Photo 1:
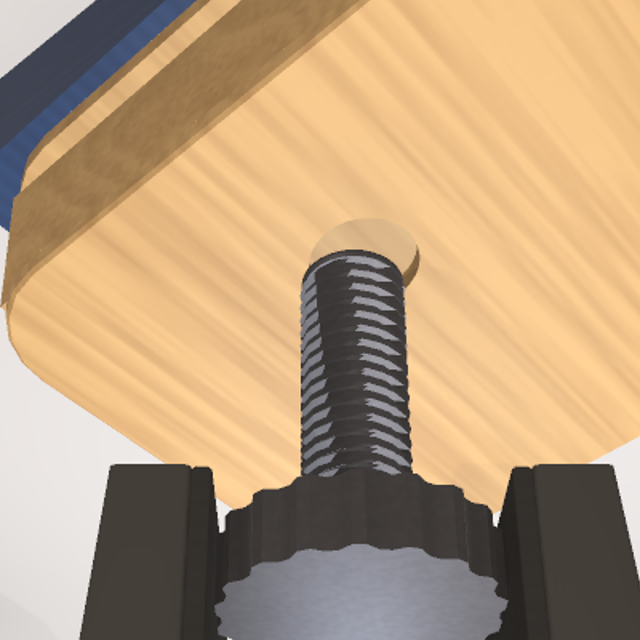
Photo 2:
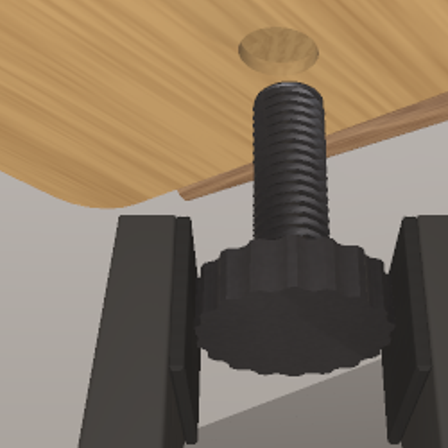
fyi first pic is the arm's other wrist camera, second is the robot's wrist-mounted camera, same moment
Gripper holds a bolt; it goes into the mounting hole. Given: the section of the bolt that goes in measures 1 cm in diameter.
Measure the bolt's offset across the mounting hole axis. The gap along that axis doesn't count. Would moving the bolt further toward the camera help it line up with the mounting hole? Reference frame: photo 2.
Yes
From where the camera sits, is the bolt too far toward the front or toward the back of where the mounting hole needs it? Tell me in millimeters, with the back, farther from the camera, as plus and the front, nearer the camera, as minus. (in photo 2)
+2.9 mm
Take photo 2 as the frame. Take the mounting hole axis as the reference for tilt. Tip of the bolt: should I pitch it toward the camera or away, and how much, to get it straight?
Toward, 8°
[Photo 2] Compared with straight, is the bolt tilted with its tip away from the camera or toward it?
It's tilted with its tip away from the camera.
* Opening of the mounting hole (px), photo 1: x=364, y=263
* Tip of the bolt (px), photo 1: x=352, y=283
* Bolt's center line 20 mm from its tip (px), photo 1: x=356, y=459
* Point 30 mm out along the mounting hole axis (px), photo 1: x=395, y=494
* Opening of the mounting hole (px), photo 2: x=278, y=52
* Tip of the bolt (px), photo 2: x=288, y=103
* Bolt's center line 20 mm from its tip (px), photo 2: x=291, y=226
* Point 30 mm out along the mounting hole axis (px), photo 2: x=265, y=253
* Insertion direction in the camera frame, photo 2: [0.06, -0.93, 0.36]
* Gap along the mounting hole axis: 6.2 mm
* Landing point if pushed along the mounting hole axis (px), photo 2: x=290, y=65
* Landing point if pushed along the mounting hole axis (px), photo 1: x=347, y=240
